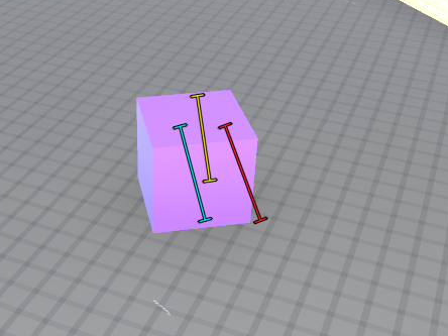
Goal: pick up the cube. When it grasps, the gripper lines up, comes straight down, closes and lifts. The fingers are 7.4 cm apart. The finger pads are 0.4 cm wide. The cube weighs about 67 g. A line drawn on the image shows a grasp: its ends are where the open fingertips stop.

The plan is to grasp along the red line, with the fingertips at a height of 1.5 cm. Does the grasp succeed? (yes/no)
yes
